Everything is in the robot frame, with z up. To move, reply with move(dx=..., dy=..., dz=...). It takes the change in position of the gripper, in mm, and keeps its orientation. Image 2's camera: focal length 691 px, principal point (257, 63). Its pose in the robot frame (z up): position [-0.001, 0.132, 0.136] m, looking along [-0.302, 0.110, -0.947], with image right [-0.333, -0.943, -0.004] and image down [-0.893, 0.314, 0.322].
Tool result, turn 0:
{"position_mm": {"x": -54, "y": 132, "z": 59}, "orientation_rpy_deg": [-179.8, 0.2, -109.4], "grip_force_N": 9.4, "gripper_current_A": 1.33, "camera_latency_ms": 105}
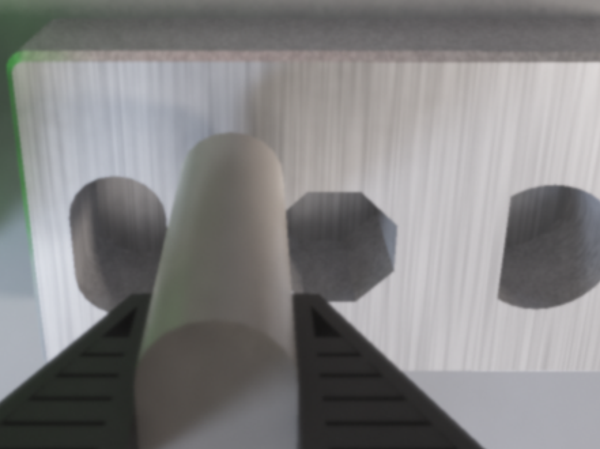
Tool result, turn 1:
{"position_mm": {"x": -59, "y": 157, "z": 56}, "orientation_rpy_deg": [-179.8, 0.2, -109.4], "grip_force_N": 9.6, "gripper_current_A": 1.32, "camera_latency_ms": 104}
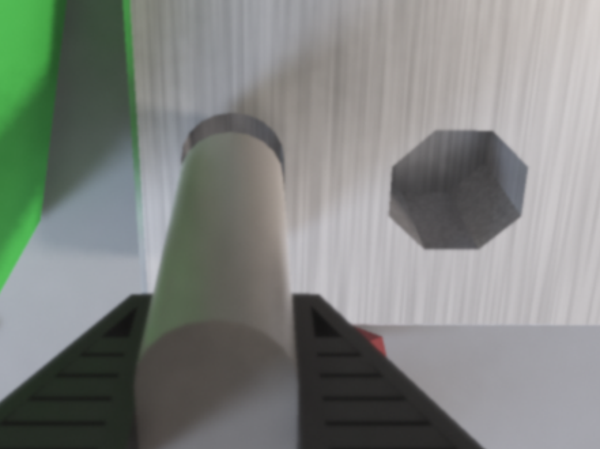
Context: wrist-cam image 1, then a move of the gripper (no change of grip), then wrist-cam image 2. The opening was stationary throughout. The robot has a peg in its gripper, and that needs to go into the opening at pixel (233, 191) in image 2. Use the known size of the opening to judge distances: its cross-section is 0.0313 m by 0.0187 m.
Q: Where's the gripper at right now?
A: {"x": -59, "y": 157, "z": 56}
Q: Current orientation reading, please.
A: [-179.8, 0.2, -109.4]
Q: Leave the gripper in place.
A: move(dx=0, dy=0, dz=0)
